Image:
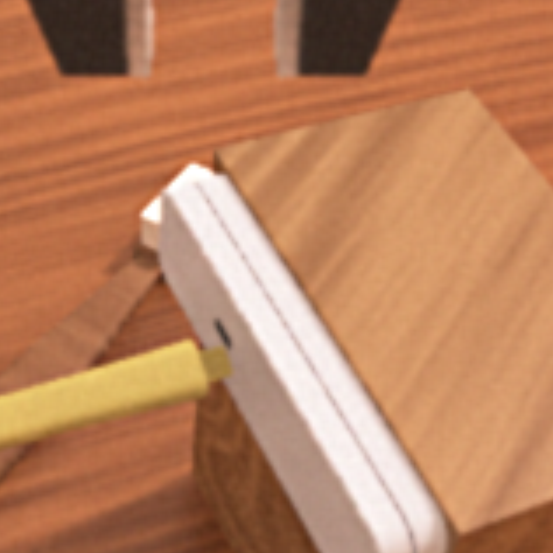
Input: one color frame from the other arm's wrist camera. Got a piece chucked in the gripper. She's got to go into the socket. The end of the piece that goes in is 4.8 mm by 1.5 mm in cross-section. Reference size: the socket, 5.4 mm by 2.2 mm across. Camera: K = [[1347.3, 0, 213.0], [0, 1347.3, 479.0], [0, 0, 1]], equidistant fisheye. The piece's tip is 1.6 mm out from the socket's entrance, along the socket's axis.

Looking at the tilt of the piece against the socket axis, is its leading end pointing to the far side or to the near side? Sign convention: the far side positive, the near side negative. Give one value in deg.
3
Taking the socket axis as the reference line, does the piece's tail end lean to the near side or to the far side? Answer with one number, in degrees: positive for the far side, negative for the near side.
-3
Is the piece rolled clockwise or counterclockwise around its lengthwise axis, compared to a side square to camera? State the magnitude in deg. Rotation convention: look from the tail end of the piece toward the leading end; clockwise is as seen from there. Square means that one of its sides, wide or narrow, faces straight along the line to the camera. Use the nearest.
Hard to tell from this view: probably between 6° clockwise and 43° counterclockwise. A closer look or another angle would help.
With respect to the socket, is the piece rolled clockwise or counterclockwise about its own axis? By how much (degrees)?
Can't tell exactly from this view: probably between 34° clockwise and 16° counterclockwise. A closer look or another angle would help.
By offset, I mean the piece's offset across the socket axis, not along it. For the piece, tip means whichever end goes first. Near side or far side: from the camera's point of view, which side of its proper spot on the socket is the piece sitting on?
Near side
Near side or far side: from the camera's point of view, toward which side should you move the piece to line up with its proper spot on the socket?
Far side
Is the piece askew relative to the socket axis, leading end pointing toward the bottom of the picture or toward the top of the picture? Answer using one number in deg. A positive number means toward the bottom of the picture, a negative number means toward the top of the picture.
2
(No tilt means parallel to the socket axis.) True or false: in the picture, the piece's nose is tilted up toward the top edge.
False
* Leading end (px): (227, 360)
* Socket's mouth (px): (223, 333)
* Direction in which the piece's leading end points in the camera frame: [0.91, -0.28, 0.32]
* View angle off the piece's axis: 70°
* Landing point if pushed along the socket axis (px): (237, 357)
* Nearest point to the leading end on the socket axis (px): (212, 336)
